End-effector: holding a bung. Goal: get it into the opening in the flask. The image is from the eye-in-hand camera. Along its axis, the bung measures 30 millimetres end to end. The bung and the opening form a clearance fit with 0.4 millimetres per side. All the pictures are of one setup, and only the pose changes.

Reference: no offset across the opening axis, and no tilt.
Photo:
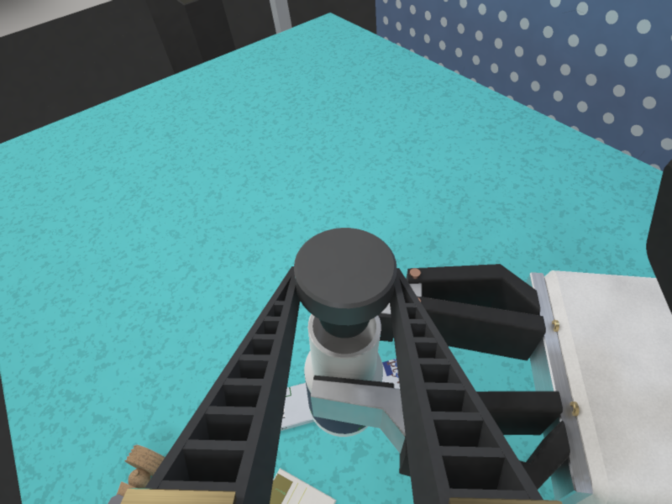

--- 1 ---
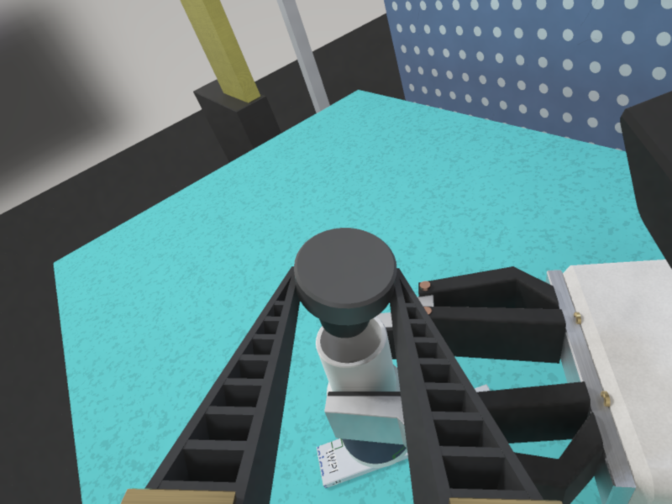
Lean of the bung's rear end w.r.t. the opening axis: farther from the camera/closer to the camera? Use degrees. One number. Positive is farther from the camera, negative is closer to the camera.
-12

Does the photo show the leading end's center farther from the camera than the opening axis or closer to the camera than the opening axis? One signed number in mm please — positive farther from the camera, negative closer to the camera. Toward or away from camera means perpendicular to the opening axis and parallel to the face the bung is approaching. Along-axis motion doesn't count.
0

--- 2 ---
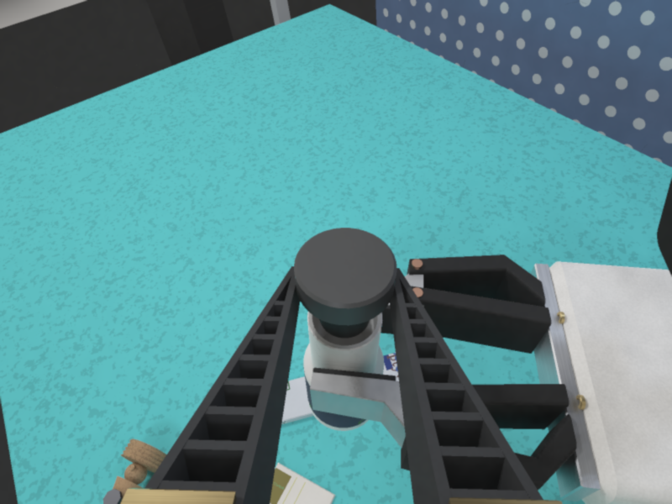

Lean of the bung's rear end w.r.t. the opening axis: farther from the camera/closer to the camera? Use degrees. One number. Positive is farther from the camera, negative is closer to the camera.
1

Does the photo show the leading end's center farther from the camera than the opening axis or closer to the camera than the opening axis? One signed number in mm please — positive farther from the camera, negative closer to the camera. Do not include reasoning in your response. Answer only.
0

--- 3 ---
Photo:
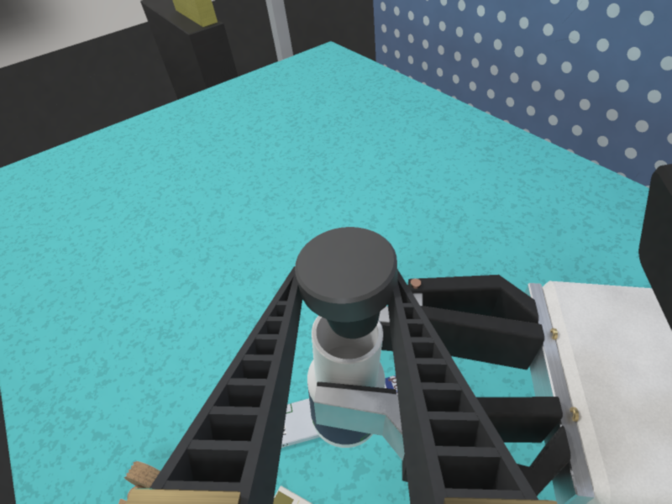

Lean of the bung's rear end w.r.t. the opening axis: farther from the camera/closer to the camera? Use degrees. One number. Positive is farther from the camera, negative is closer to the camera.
0

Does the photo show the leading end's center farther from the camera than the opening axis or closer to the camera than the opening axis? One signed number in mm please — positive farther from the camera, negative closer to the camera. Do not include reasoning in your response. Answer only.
-1

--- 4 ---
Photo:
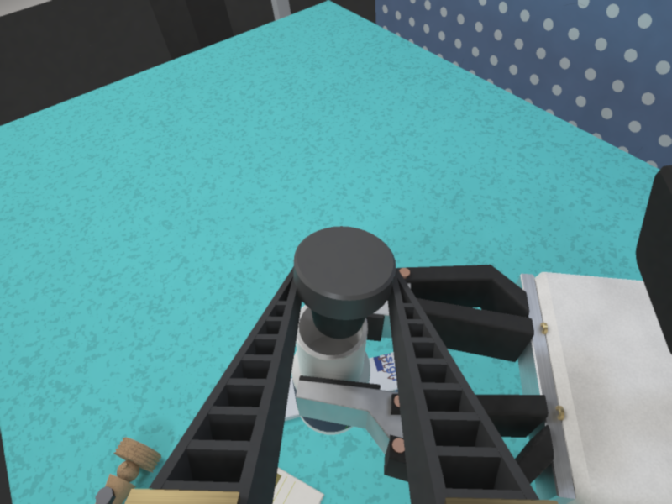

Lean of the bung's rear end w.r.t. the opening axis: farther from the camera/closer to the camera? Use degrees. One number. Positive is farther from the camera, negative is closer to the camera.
6

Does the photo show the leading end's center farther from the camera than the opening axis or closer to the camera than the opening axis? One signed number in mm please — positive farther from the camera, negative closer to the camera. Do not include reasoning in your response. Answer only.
0

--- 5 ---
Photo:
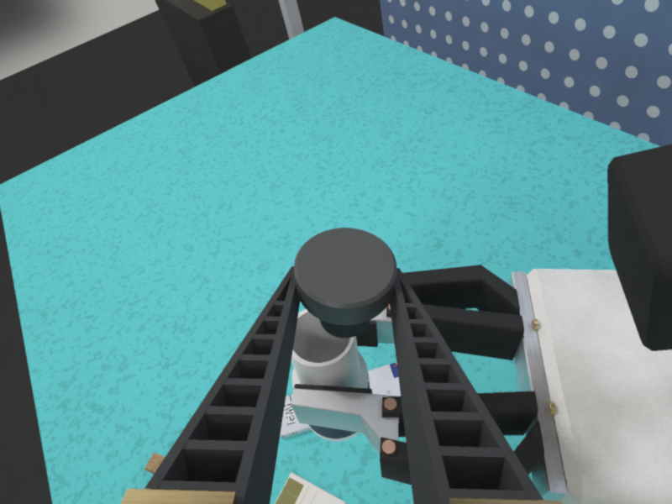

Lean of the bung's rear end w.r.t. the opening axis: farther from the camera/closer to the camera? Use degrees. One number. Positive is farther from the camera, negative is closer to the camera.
-1

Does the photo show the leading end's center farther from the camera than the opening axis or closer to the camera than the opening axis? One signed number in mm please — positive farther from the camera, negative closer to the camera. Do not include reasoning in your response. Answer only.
-2

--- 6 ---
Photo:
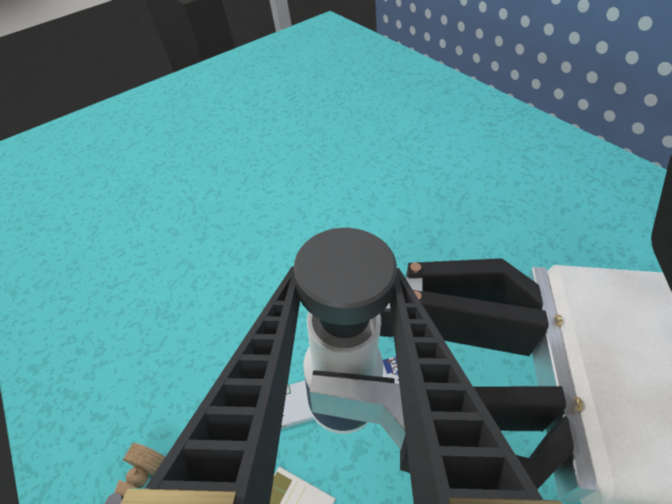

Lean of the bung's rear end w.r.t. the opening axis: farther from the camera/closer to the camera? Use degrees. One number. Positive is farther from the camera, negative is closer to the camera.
0

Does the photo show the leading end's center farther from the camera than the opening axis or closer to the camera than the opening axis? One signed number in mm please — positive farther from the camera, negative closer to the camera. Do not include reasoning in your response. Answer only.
0

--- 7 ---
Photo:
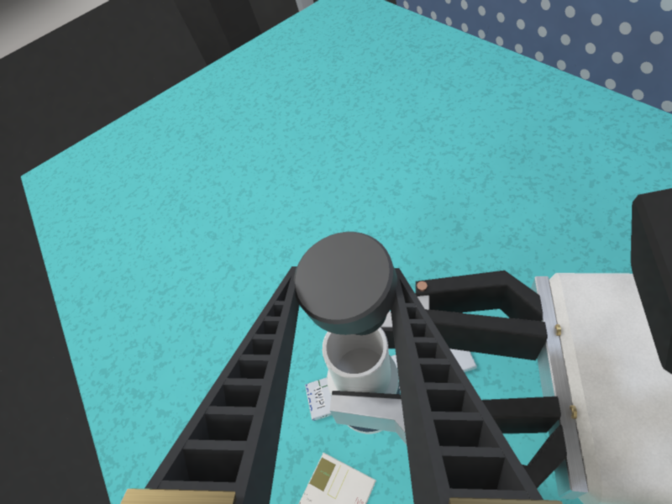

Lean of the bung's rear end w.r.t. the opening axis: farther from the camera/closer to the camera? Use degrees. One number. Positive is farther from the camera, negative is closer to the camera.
-3

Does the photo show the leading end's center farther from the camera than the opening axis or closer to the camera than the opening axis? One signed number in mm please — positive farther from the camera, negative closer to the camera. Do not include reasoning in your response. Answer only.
1
